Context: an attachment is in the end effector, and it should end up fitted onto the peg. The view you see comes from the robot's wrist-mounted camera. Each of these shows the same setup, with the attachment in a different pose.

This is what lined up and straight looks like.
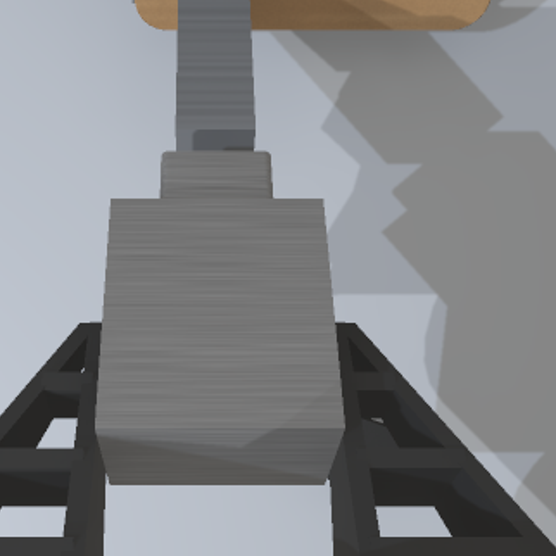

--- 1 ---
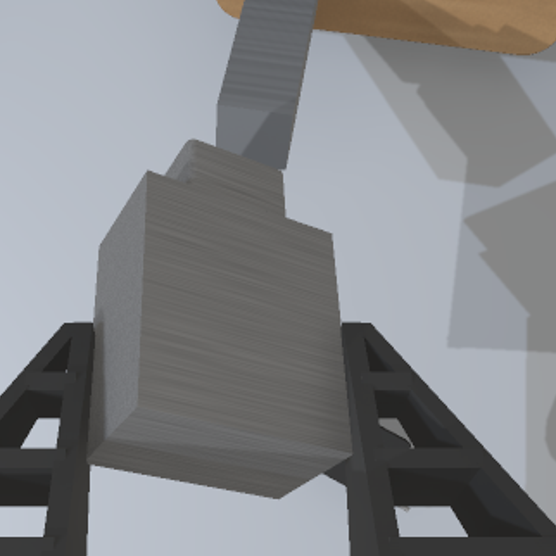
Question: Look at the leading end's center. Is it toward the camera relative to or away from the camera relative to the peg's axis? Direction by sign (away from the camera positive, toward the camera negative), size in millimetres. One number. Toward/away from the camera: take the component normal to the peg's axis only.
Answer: -2.1
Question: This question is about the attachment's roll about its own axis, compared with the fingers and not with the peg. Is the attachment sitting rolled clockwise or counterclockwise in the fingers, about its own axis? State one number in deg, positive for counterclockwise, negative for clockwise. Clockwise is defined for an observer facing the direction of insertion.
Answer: -27
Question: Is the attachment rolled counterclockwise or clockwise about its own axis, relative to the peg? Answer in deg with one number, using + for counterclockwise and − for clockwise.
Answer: -27
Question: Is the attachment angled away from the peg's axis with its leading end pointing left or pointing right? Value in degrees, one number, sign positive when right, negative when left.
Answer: -11
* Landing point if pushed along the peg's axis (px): (229, 125)
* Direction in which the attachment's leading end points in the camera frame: [0.00, -0.87, 0.49]

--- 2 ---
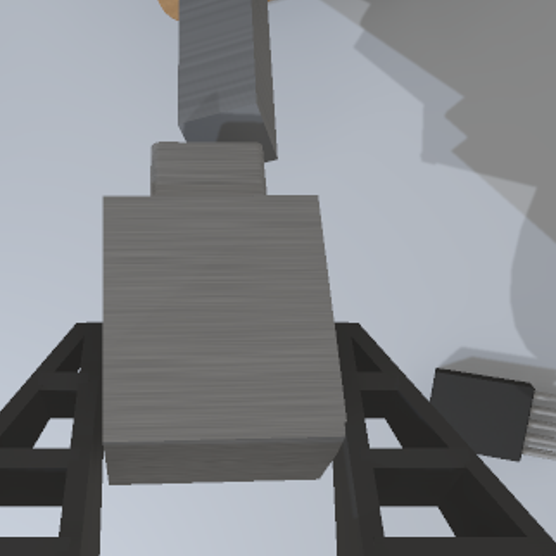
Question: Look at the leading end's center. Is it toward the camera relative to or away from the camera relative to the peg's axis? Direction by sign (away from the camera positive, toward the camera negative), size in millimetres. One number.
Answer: 2.3
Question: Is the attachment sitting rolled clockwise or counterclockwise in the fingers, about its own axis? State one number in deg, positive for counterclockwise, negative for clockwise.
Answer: -4
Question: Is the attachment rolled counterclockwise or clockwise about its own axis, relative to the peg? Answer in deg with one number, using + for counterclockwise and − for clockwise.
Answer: -23
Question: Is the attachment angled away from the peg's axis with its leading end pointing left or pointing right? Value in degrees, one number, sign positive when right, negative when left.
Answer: -2
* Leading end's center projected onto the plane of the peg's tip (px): (203, 151)
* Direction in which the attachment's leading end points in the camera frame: [-0.05, -0.91, 0.40]

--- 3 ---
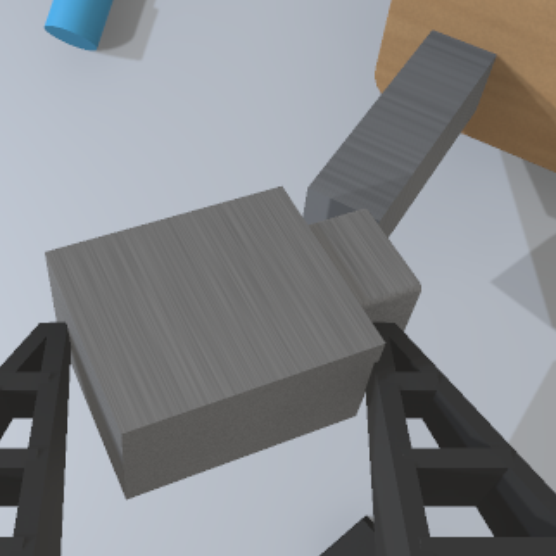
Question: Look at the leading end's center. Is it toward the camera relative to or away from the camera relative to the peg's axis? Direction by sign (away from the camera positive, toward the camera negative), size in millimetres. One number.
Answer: -6.0
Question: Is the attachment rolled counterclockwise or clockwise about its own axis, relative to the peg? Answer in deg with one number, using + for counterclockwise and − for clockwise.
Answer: 0
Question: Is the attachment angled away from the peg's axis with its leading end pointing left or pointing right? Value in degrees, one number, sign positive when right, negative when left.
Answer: 34
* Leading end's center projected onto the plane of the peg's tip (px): (401, 250)
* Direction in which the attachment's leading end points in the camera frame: [0.92, -0.31, 0.25]

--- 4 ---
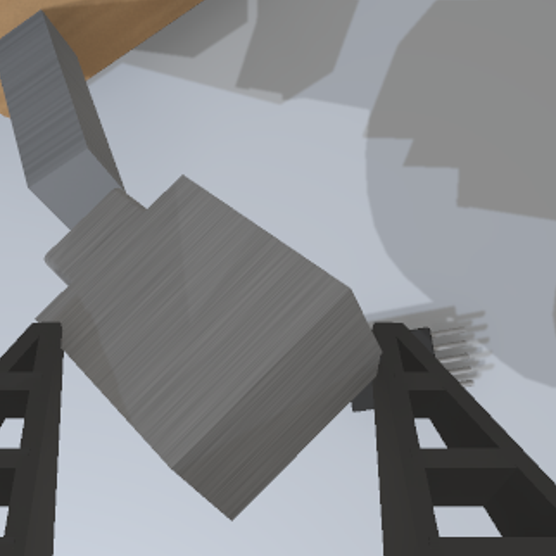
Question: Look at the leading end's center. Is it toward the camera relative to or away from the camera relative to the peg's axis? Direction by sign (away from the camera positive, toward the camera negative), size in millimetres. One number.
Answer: -0.1
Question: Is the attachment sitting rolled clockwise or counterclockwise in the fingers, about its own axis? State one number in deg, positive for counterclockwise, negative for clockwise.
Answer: 30
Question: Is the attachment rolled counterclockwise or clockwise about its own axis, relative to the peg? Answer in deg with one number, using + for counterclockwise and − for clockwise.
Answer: -3
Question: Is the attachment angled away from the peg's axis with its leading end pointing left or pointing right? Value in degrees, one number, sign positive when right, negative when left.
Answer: -20
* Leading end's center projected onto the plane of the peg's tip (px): (85, 188)
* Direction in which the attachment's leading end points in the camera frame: [-0.57, -0.53, 0.63]

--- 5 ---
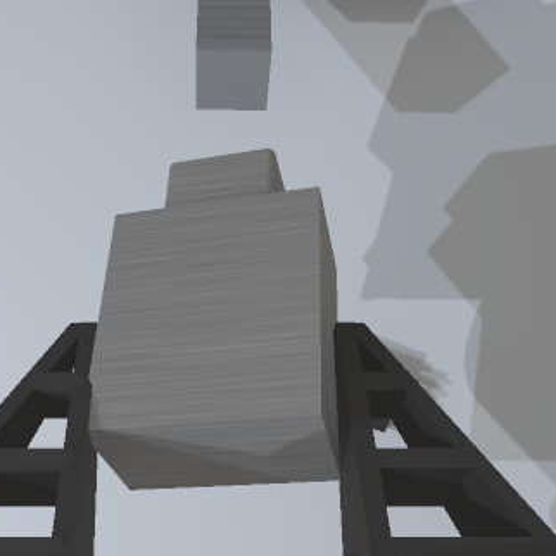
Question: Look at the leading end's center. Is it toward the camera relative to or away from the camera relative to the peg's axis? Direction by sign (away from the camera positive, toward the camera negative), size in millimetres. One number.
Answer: 2.7
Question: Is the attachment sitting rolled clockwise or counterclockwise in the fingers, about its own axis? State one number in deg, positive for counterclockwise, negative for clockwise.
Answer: 15
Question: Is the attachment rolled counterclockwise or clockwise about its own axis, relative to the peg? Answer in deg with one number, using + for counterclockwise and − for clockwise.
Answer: 15
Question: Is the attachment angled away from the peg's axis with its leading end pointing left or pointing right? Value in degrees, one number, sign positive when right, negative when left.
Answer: 2
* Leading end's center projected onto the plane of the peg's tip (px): (233, 91)
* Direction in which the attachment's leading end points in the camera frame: [0.07, -0.85, 0.52]

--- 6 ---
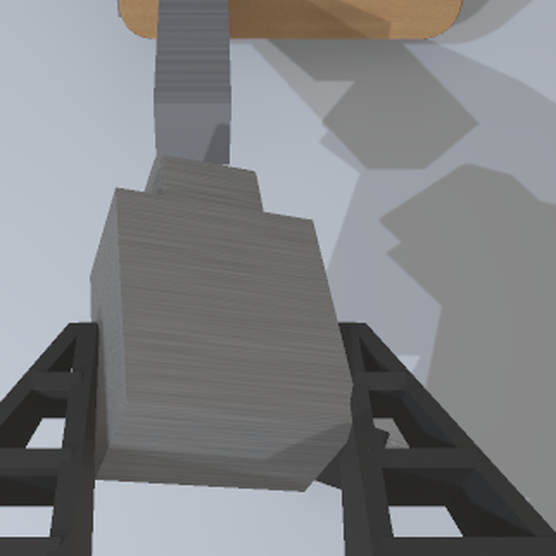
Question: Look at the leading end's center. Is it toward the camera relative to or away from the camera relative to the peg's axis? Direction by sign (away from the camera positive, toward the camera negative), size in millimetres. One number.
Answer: 4.3
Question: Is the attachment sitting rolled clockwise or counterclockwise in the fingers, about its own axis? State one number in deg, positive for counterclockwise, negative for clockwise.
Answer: -17
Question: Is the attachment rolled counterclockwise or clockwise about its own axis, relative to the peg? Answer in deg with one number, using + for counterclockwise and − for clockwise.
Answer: -17
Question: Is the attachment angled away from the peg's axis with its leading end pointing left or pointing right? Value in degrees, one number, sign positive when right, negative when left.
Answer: -5
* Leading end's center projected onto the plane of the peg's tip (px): (193, 152)
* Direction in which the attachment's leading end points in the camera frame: [-0.09, -0.82, 0.57]

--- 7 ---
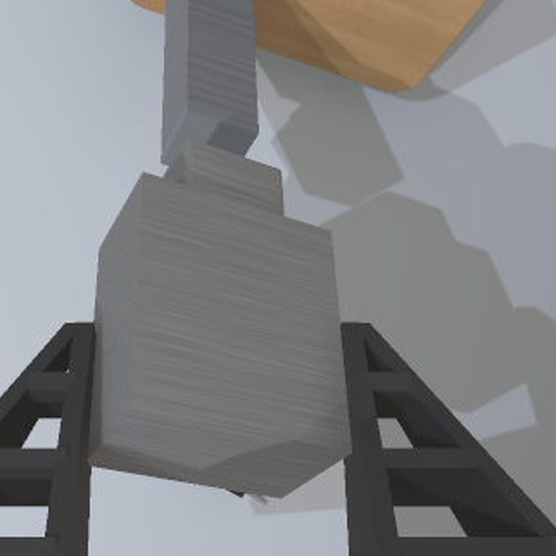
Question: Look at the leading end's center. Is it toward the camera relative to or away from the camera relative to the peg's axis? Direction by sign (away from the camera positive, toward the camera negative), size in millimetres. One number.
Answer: -2.0
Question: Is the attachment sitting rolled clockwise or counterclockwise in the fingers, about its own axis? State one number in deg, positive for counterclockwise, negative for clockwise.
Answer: -25
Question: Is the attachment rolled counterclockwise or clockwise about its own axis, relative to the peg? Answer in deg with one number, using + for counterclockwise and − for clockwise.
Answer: -3
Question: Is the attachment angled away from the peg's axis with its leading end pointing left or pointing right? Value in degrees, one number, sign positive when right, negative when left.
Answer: 0
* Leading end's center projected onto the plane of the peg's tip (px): (212, 141)
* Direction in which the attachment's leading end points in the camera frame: [0.00, -0.87, 0.49]
